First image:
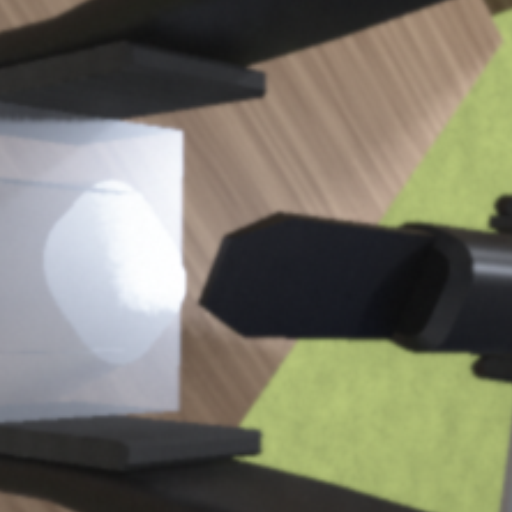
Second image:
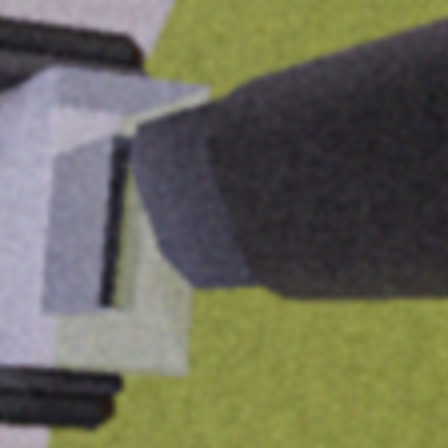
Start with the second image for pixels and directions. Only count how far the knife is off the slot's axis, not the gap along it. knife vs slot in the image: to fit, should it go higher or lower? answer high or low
low
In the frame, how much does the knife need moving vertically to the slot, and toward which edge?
0.7 mm, toward the bottom edge
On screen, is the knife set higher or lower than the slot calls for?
higher
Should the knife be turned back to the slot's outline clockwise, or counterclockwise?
clockwise
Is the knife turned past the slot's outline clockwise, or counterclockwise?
counterclockwise
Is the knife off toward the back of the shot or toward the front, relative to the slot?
Toward the front
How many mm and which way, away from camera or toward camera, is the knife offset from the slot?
0.8 mm toward the camera.
